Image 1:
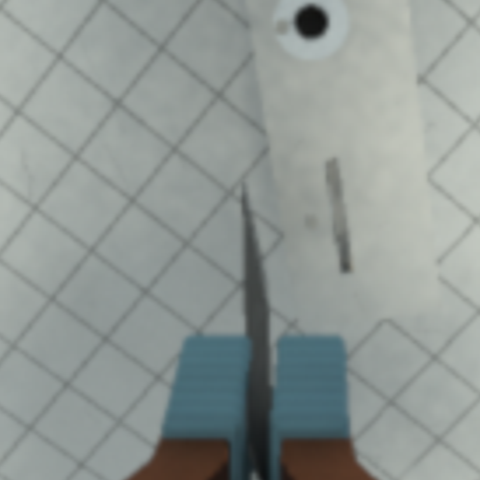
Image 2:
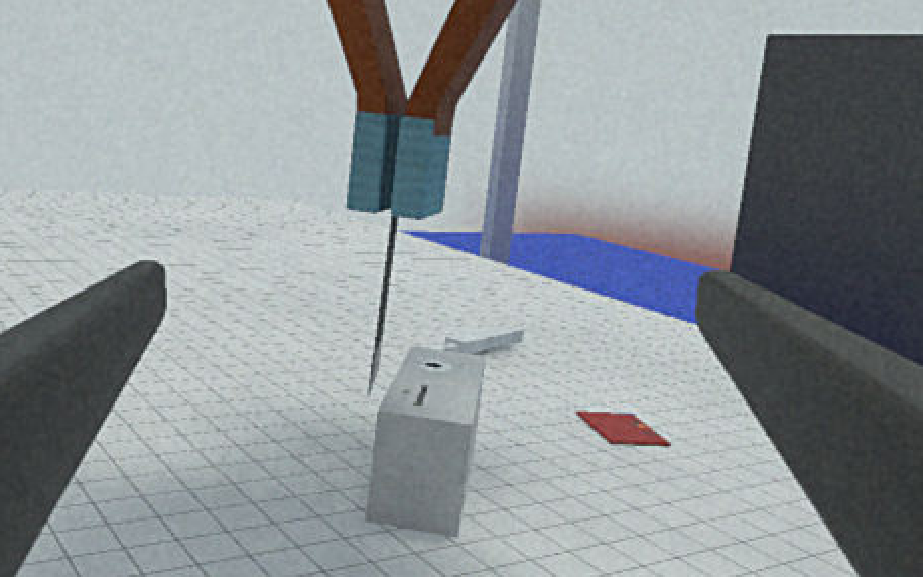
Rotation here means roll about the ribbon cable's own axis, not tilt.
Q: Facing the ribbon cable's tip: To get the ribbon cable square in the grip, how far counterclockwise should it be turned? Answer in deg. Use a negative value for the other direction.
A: 10

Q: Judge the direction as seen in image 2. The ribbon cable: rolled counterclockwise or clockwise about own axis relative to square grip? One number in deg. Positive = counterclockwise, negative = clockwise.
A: 10

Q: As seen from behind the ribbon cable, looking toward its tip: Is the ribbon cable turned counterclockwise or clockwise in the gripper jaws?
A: Counterclockwise

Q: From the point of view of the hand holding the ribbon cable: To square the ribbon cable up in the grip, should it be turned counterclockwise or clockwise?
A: Clockwise
